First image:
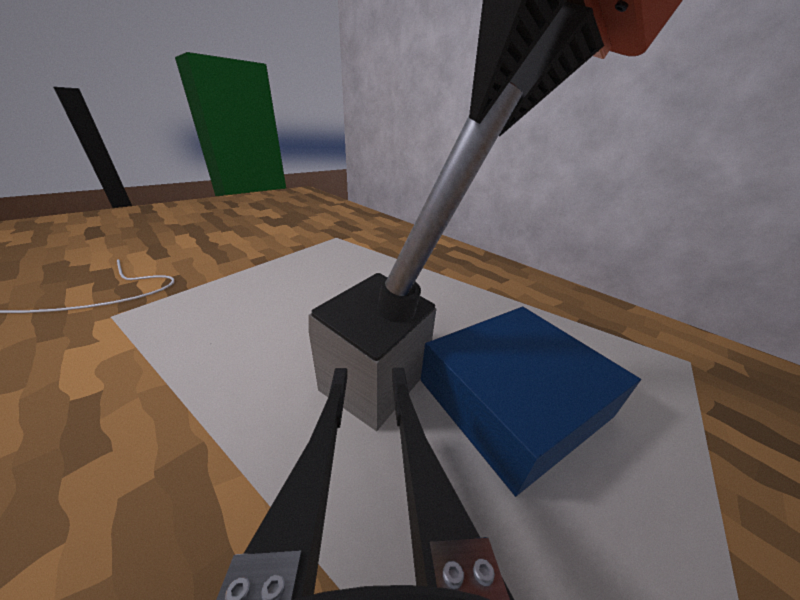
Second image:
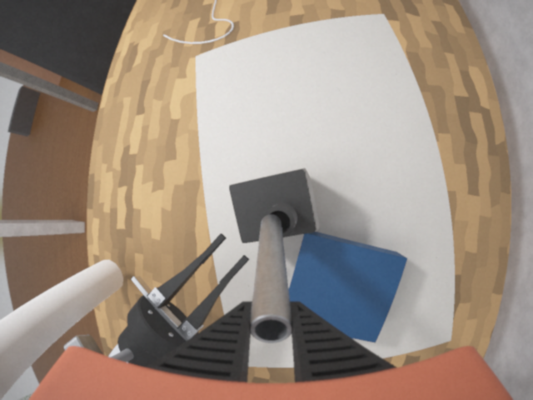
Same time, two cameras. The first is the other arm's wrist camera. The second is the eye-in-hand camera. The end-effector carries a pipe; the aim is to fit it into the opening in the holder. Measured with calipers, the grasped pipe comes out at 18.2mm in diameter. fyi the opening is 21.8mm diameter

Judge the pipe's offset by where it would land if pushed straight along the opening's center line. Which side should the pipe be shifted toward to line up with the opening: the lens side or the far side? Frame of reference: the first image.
the far side

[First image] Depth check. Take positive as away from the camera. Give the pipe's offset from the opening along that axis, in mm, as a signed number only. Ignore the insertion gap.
-6

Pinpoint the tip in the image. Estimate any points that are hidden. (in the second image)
[271, 224]

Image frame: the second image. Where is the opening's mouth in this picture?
[278, 222]

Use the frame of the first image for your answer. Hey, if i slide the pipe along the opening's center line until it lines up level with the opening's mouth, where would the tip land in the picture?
[396, 290]

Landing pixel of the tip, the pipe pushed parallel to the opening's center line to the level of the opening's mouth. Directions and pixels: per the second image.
[271, 223]

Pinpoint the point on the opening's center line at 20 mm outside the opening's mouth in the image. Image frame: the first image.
[406, 263]

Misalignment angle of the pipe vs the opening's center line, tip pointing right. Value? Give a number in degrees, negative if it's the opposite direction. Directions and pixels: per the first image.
-14

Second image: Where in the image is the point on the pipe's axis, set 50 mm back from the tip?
[271, 249]

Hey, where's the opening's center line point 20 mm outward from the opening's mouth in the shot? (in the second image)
[274, 227]

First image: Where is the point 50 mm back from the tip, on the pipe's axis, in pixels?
[429, 226]

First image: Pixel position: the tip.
[396, 287]

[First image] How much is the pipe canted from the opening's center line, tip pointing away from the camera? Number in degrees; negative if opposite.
-4

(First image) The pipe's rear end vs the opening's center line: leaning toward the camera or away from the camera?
Away

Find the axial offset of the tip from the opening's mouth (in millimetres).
2 mm

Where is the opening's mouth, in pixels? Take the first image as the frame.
[401, 286]

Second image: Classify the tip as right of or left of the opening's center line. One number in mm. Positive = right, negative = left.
-6

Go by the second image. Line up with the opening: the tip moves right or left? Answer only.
Right

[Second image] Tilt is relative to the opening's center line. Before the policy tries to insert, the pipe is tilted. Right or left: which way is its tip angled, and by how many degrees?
Left, 12 degrees

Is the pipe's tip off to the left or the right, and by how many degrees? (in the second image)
The left, 12°

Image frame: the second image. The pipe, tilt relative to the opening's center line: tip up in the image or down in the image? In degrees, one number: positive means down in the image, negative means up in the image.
-8

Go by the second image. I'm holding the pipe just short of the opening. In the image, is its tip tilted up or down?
Up
